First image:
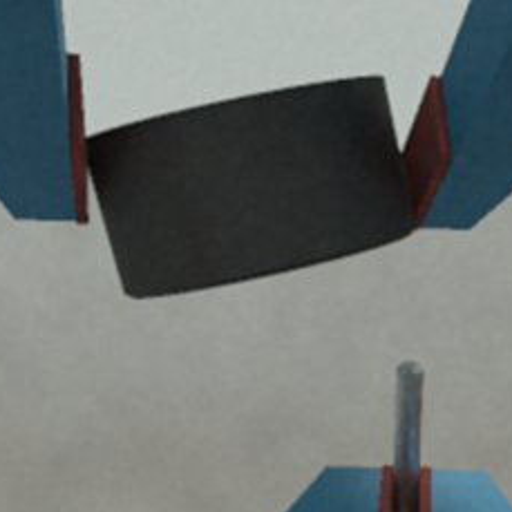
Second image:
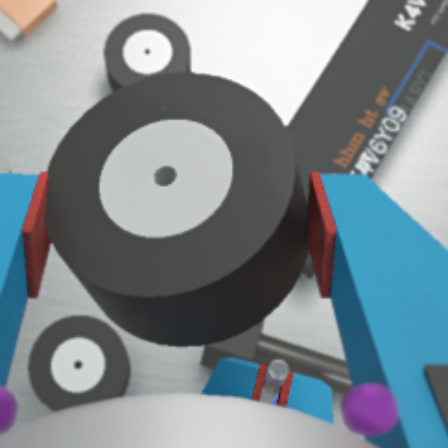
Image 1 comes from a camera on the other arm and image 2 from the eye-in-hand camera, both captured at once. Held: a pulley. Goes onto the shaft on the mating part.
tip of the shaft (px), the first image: [410, 363]
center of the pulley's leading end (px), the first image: [273, 264]
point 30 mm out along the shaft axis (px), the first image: [417, 134]
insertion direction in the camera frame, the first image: [-0.04, 0.91, 0.42]
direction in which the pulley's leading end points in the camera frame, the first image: [0.21, 0.94, 0.26]
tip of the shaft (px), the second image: [278, 369]
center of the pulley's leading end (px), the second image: [194, 237]
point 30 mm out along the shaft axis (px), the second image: [290, 343]
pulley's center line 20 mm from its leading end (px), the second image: [168, 182]
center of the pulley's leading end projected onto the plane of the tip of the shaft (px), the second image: [196, 248]
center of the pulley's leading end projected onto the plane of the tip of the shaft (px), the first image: [274, 316]

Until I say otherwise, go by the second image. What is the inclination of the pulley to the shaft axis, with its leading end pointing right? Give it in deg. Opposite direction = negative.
11

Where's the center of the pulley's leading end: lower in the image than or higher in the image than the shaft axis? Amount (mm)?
higher, 23 mm

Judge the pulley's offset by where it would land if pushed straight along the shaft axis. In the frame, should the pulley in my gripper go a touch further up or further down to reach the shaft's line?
down

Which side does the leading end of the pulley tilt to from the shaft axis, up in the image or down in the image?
down

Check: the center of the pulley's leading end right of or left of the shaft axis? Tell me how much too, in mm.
left, 15 mm

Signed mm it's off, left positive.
15 mm

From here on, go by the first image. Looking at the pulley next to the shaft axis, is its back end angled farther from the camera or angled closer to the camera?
farther

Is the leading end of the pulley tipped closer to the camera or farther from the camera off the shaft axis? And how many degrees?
closer, 10°
